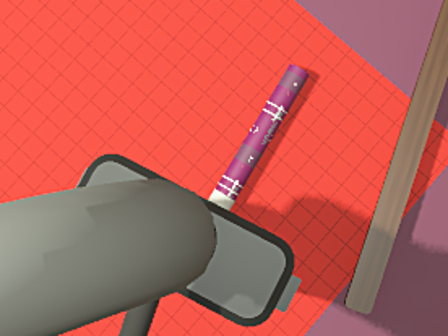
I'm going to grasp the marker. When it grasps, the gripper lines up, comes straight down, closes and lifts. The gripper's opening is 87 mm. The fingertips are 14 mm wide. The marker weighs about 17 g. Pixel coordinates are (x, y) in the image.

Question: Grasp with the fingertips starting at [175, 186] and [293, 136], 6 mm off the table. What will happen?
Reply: It's held firmly, and lifts cleanly.
